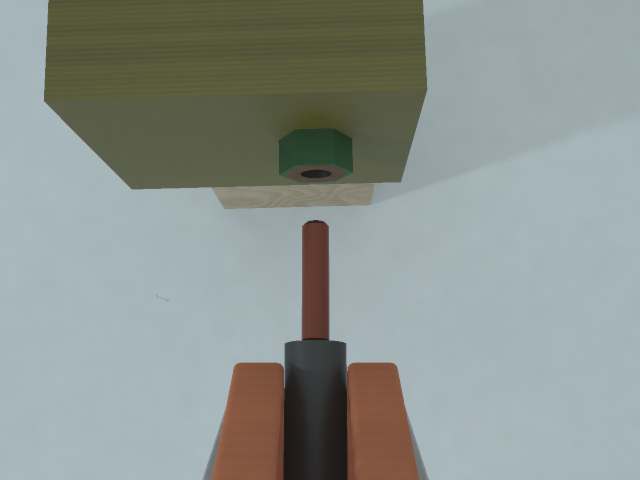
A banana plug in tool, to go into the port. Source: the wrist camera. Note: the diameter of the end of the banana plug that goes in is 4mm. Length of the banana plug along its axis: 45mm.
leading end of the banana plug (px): (315, 222)
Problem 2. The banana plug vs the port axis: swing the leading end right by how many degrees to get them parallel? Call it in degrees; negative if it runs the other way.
-1.1
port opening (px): (316, 173)
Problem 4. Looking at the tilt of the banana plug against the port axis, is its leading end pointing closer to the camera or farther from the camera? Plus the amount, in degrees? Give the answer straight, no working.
3.6° farther
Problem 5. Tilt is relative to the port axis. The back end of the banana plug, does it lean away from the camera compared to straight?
No
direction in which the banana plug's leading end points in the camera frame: [0.00, -0.97, 0.25]
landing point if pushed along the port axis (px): (314, 177)
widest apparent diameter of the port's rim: 31 px
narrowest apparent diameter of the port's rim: 9 px
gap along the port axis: 7.0 mm
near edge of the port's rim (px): (316, 169)
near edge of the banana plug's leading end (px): (315, 220)
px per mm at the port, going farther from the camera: 1.9
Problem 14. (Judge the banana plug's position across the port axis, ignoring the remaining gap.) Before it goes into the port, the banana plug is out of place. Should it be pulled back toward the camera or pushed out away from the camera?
Pulled back
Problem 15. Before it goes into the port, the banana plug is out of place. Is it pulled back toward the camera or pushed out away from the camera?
Pushed out
